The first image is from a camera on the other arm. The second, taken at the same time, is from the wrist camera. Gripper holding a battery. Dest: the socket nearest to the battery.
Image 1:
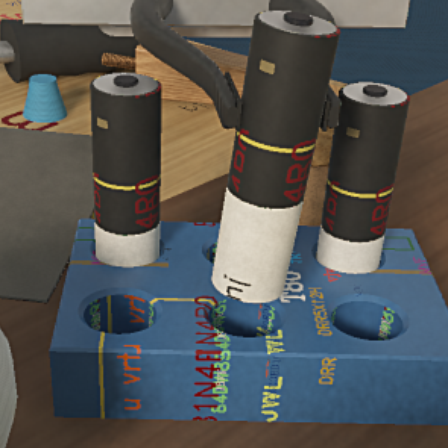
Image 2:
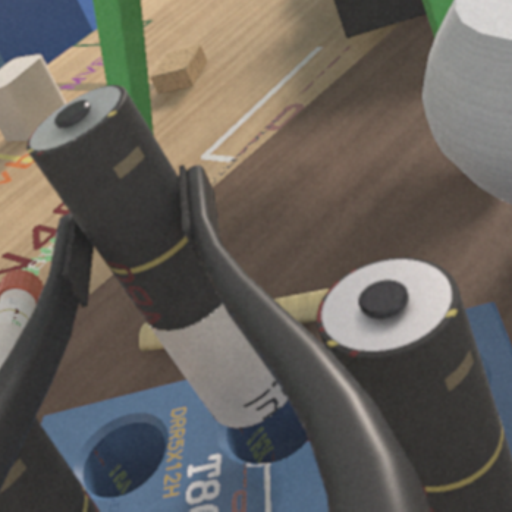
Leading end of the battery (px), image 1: (247, 284)
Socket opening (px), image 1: (244, 313)
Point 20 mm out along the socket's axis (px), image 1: (250, 245)
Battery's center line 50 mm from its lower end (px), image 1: (284, 91)
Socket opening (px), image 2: (268, 419)
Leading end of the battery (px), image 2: (252, 388)
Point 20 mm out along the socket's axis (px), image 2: (231, 346)
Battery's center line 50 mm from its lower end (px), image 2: (122, 189)
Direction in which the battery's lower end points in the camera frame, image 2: [0.47, 0.77, 0.43]
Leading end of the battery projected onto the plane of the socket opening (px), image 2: (268, 419)
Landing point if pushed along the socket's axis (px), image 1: (245, 313)

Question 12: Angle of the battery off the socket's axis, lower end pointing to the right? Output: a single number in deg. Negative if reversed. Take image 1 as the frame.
-5

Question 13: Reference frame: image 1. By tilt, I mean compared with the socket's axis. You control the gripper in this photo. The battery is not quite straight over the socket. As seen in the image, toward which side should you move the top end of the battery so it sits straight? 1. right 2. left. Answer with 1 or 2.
2

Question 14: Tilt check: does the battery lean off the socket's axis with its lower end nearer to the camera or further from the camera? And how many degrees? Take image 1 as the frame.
Nearer, 1°
